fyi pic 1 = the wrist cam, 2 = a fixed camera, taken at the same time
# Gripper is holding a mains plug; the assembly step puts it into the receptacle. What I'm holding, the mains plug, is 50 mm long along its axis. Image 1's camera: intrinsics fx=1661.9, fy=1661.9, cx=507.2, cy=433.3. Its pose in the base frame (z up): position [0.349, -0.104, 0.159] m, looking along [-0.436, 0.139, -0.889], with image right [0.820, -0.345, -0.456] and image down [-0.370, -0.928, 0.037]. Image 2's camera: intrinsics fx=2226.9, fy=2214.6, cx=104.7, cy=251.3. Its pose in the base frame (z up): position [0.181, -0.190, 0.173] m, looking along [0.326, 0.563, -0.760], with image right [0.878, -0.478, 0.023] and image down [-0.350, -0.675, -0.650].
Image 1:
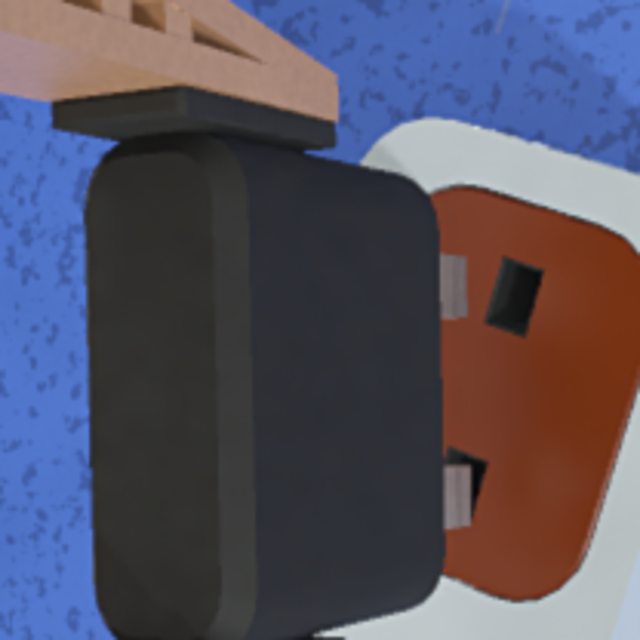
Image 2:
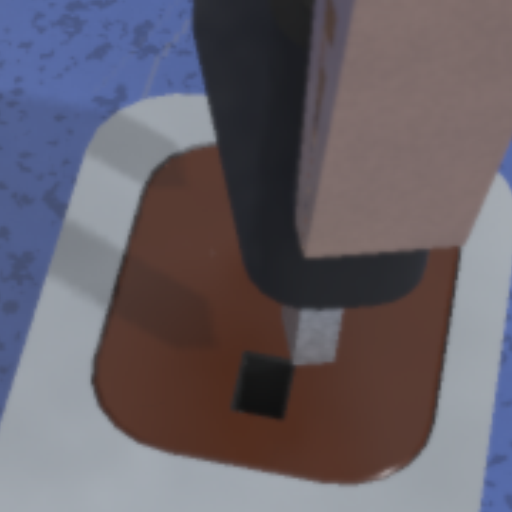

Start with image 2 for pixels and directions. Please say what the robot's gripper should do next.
Roll the mains plug 20° clockwise, as seen from its rear end. Then push it straight in.
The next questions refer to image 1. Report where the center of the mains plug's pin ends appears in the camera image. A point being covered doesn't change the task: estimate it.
[454, 391]
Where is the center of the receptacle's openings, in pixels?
[486, 392]
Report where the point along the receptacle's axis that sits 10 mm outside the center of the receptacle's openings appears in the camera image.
[441, 393]
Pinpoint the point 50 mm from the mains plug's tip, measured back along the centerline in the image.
[153, 397]
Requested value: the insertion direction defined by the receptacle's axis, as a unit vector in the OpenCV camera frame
[0.46, -0.04, 0.89]
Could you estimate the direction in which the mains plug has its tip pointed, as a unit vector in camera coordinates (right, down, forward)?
[0.45, -0.03, 0.89]
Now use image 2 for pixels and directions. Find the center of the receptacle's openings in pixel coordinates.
[282, 301]
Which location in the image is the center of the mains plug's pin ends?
[286, 255]
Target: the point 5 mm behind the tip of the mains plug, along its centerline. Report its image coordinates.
[291, 222]
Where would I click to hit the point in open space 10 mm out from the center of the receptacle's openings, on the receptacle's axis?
[290, 238]
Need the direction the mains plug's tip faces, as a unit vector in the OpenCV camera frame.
[-0.03, 0.65, 0.76]
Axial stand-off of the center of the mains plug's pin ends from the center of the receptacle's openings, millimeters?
7.1 mm
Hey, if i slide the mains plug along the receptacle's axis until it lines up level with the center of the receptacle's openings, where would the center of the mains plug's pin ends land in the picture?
[280, 300]
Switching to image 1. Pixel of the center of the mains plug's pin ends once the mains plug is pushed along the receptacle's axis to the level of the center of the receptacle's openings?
[485, 391]
